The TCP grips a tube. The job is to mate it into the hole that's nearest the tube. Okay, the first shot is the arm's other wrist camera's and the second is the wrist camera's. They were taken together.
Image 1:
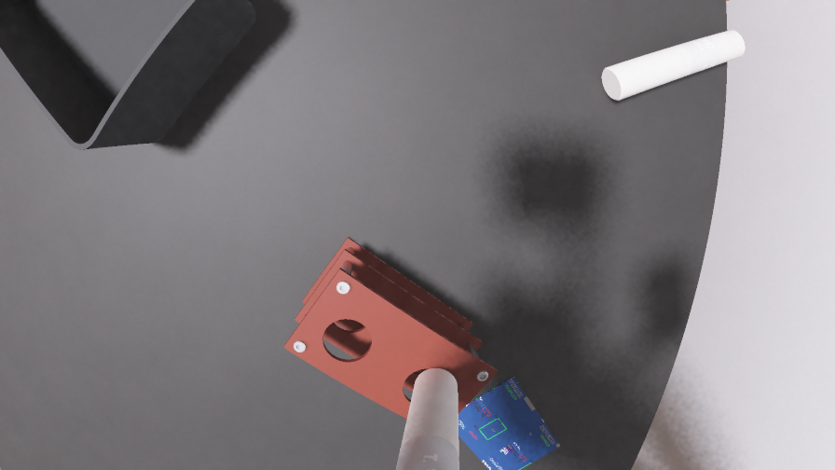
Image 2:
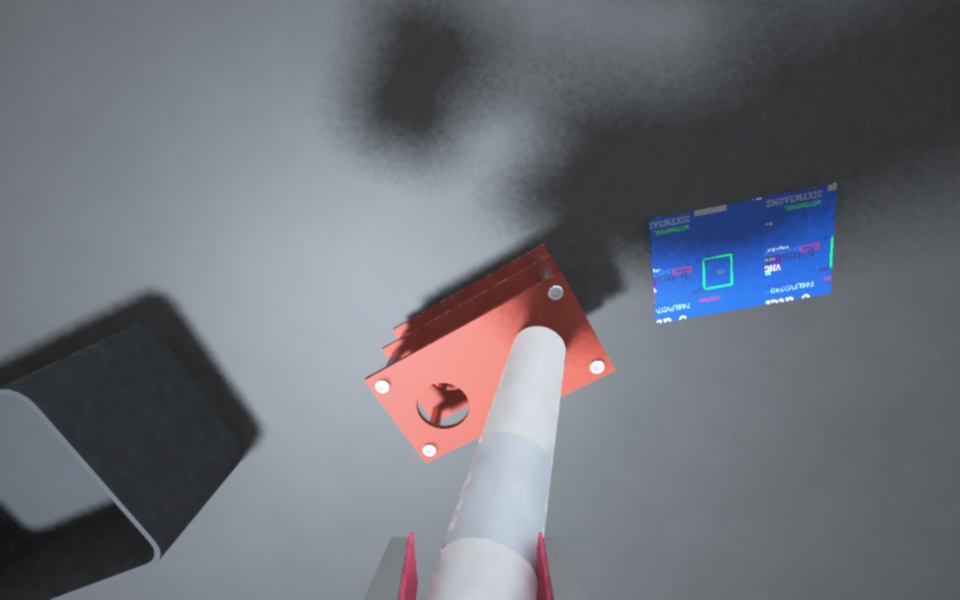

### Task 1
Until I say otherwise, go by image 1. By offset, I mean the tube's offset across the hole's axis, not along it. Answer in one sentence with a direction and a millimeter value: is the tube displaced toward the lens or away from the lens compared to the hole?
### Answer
It is displaced 1.0 mm toward the lens.

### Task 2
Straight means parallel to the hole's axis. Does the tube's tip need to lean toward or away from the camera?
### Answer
It needs to lean toward the camera.

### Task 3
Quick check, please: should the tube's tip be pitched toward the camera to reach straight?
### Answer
Yes

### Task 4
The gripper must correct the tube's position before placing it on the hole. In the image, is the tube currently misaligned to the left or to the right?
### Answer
To the right

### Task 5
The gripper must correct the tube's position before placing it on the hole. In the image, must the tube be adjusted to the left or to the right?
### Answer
To the left

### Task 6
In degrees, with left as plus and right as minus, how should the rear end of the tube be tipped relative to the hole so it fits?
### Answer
-8°

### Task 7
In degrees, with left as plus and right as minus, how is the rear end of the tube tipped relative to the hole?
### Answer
+8°
